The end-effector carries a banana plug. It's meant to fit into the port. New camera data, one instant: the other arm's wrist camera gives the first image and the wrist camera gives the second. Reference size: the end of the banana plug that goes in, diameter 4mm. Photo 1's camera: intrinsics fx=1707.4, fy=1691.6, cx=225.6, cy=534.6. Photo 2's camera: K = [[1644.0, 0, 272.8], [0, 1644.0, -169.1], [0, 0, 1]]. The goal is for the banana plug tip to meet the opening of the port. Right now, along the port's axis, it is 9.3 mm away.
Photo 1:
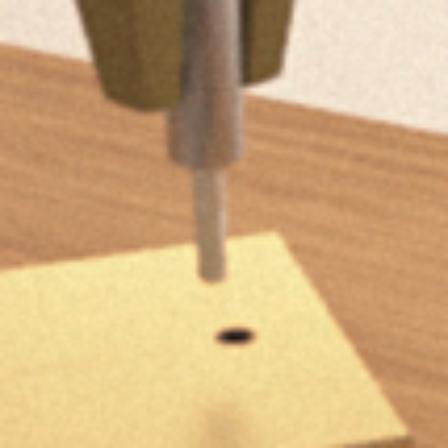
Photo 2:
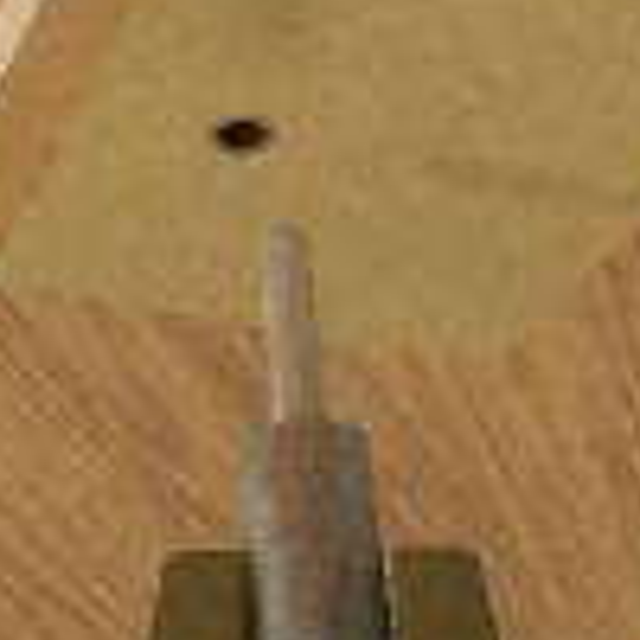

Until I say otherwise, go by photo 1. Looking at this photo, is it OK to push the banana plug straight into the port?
Not yet. Swing the banana plug's rear end 4 degrees to the far side, pivoting on its tip. Move the banana plug 3 mm right and 2 mm to the far side. Then push it straight in.
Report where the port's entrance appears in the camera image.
[235, 336]
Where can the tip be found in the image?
[213, 279]
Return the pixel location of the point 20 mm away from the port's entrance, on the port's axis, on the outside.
[228, 197]
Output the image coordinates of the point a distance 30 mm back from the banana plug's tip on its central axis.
[200, 60]
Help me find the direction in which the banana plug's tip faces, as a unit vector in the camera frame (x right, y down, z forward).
[0.05, 0.79, 0.61]
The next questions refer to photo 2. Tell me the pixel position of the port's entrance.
[242, 135]
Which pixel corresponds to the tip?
[283, 234]
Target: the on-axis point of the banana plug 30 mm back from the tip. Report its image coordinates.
[318, 624]
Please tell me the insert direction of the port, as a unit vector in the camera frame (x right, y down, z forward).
[-0.04, -0.73, 0.69]
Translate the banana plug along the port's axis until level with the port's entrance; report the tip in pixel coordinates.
[278, 134]
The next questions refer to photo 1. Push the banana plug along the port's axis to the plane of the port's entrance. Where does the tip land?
[216, 343]
